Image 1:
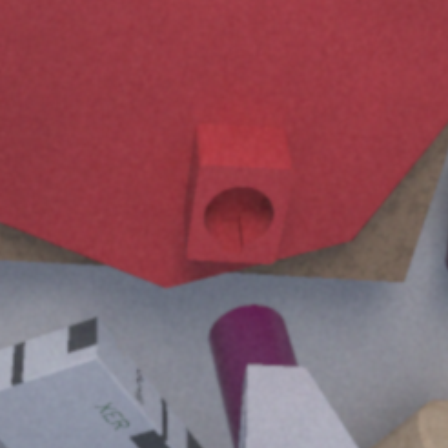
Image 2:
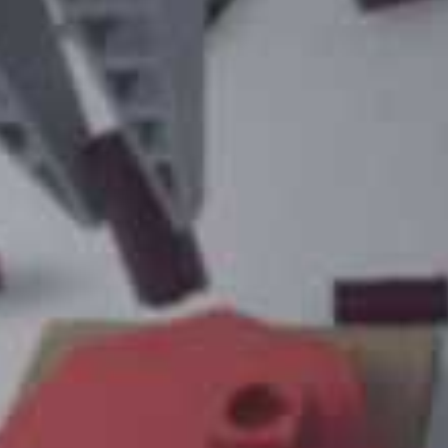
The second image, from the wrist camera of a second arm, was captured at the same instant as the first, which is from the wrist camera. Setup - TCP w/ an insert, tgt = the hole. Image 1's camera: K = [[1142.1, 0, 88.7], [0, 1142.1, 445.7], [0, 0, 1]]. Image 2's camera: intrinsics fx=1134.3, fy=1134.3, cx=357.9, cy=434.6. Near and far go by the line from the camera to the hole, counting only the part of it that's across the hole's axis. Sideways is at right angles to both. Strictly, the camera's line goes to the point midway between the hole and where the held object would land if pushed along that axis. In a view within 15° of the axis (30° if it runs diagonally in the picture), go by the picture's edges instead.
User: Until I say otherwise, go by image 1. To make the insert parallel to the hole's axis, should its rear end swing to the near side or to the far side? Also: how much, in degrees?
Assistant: near side, 1.8°
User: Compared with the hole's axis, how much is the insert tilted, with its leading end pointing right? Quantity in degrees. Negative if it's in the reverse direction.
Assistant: -5.6
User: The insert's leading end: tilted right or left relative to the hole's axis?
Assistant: left
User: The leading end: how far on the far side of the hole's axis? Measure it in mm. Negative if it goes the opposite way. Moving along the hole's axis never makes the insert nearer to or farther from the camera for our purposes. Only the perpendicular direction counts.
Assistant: -6.3
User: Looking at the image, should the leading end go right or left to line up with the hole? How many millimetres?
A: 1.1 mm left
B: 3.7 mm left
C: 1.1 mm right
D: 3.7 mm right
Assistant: C
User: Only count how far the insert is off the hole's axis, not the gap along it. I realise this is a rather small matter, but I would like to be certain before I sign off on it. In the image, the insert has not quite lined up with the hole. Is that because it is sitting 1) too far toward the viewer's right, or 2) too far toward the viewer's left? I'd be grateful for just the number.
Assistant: 2
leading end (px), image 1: (246, 334)
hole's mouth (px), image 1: (238, 216)
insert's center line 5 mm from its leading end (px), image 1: (253, 357)
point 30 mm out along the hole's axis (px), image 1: (253, 329)
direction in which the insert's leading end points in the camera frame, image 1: [-0.09, -0.74, 0.67]
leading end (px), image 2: (166, 286)
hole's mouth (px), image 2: (254, 406)
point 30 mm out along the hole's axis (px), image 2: (213, 306)
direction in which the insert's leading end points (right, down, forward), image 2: [0.15, 0.67, 0.73]
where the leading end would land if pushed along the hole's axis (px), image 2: (224, 416)
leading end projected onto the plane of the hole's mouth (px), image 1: (228, 187)
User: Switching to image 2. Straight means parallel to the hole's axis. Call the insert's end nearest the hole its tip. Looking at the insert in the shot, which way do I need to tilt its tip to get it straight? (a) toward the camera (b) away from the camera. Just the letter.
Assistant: b
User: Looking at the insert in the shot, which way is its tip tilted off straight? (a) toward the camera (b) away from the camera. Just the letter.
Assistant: a
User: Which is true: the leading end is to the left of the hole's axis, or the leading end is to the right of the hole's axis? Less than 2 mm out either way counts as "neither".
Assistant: left
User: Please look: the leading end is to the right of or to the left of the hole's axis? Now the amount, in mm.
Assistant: left, 6.3 mm
